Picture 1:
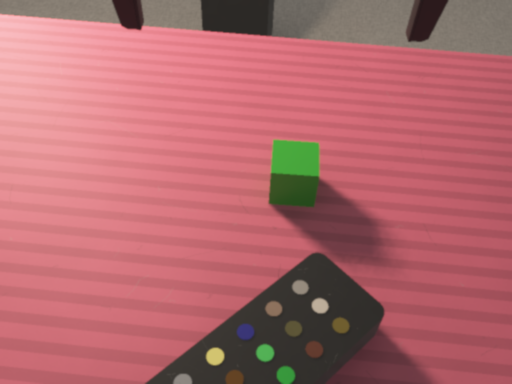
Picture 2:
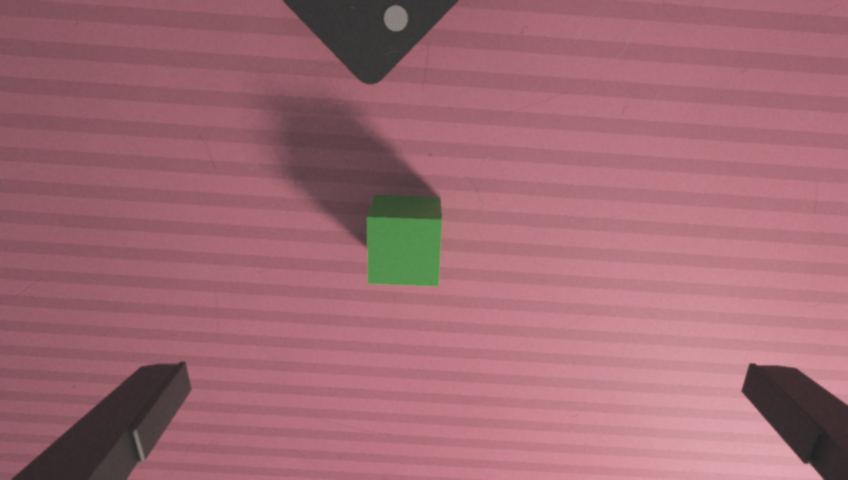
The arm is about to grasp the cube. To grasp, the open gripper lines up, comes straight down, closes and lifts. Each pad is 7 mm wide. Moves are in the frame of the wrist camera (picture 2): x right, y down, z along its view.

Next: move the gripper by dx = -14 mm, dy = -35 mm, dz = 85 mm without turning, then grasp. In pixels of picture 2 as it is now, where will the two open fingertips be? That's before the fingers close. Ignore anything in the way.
[260, 213] and [553, 213]

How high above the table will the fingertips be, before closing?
12 mm

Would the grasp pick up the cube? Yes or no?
Yes

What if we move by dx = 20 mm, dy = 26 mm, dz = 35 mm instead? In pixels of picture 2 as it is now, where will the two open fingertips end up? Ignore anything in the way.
[329, 439] and [734, 440]
